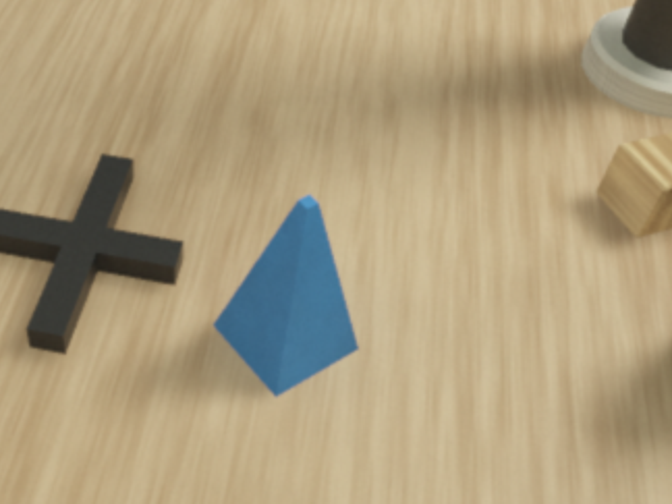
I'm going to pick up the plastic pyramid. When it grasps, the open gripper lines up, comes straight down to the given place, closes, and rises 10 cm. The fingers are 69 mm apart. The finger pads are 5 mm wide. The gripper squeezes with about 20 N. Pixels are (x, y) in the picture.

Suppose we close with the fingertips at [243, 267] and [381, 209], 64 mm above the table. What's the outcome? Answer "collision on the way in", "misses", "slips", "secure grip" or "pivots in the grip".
secure grip
